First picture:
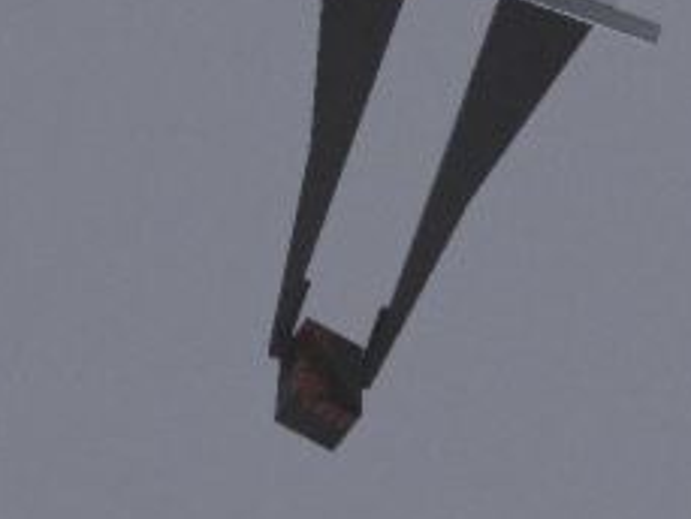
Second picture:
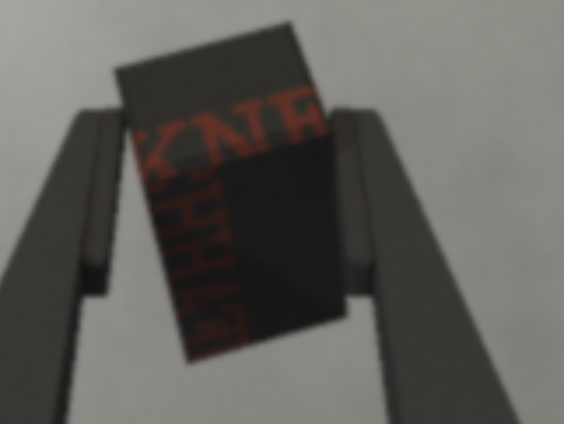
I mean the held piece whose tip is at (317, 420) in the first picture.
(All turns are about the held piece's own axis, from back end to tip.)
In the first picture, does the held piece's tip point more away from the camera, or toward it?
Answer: toward

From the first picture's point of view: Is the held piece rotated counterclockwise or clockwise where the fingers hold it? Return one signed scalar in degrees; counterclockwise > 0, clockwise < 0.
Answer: -14
